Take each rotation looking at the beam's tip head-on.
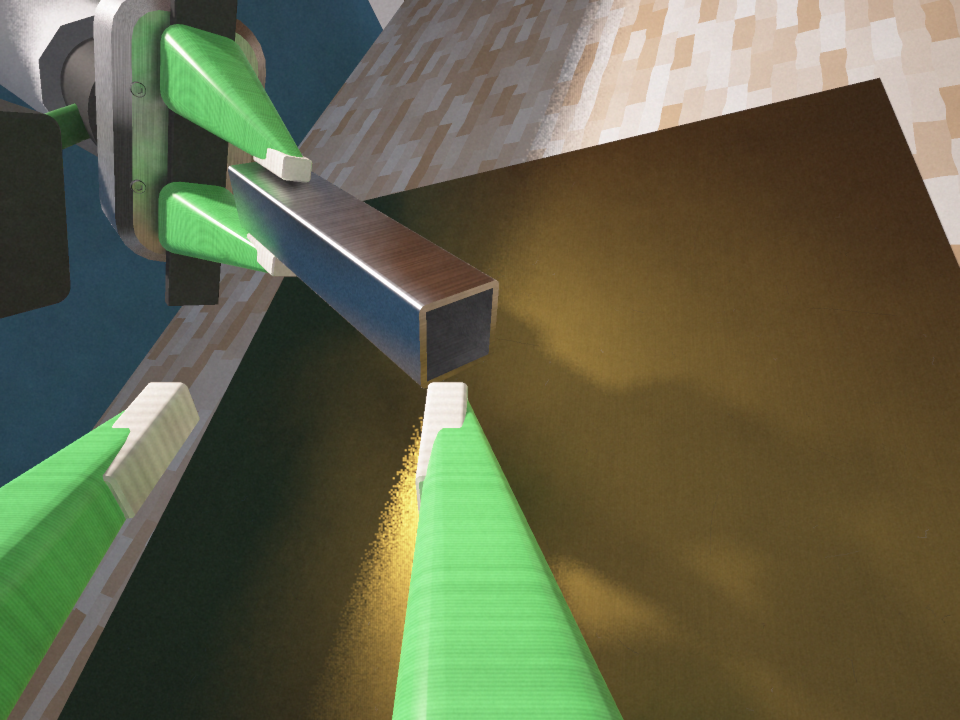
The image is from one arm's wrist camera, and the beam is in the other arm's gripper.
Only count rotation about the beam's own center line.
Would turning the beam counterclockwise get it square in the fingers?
No

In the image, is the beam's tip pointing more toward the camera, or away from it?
Toward
